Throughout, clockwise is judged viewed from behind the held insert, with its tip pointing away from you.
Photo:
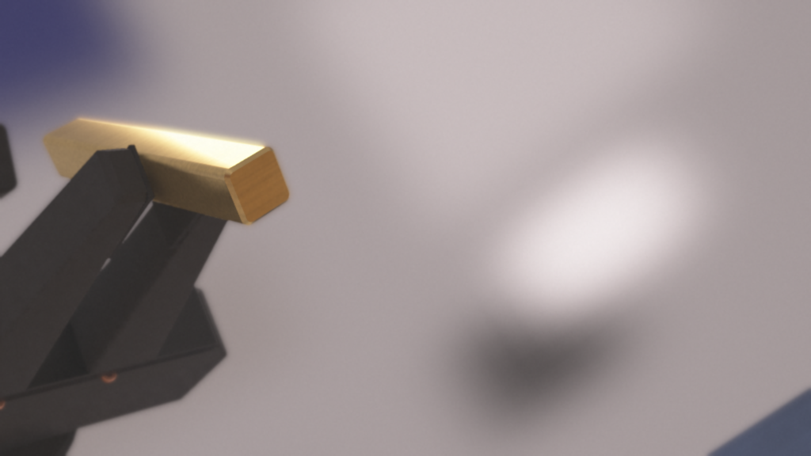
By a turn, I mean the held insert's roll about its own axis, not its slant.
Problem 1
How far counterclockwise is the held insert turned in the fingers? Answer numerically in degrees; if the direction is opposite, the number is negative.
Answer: -22
